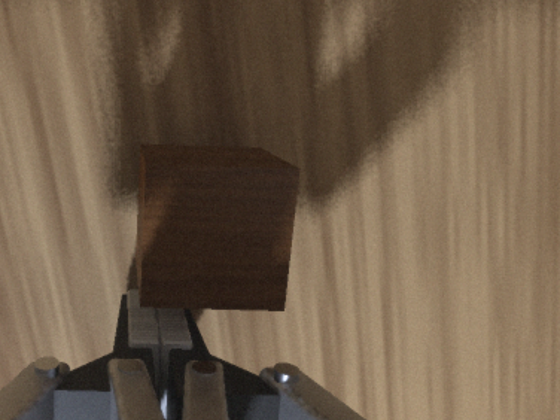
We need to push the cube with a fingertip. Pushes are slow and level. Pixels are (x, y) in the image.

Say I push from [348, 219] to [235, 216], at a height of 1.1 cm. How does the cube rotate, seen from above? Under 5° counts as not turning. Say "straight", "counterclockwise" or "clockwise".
straight
